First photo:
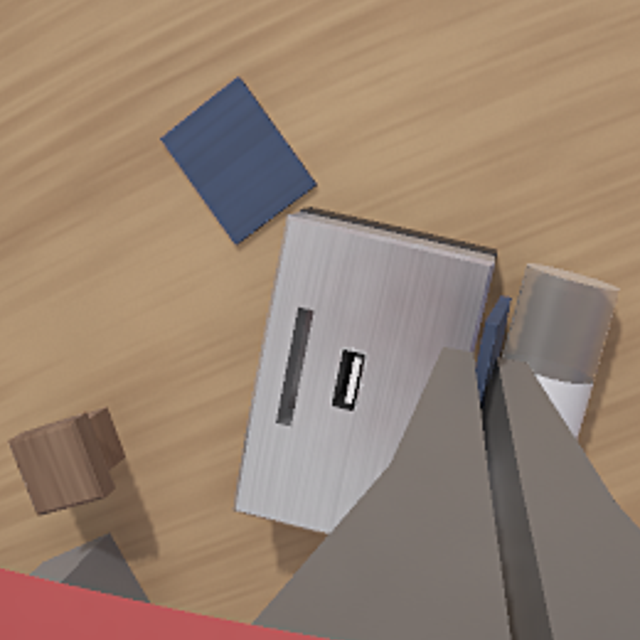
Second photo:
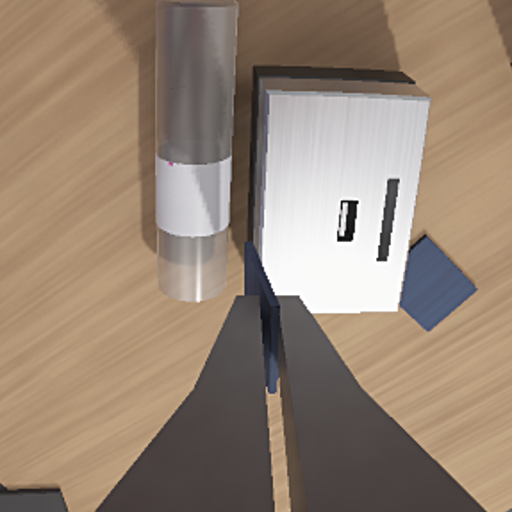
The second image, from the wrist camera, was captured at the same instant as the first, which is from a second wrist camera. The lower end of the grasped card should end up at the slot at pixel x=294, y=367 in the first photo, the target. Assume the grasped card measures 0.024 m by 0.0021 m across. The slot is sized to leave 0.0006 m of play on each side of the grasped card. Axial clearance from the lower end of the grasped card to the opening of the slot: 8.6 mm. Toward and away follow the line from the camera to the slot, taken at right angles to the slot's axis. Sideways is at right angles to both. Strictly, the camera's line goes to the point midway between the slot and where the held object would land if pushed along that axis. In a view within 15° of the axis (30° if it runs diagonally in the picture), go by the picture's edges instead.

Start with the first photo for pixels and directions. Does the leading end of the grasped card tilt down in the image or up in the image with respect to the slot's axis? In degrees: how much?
0 deg
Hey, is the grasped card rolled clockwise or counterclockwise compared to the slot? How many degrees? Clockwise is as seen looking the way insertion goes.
2 deg counterclockwise
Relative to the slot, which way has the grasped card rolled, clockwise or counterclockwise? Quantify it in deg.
2 deg counterclockwise
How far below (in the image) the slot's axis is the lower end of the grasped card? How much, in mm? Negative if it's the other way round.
-4.4
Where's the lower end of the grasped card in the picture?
(493,356)
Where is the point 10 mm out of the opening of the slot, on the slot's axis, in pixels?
(284,378)
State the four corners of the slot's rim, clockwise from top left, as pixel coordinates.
(298,306), (314,310), (291,426), (275,423)
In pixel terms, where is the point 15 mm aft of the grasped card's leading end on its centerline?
(486,373)
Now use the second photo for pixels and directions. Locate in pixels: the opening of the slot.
(387,221)
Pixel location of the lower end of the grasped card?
(248,281)
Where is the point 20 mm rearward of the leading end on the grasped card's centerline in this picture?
(263,323)
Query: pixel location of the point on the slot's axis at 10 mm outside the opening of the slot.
(398,237)
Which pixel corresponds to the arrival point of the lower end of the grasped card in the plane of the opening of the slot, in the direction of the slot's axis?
(245,265)
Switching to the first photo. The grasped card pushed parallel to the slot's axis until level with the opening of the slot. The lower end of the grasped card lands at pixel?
(493,348)
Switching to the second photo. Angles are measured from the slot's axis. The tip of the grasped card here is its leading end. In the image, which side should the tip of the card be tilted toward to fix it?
Right
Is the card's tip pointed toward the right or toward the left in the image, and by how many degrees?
Toward the left, 5°
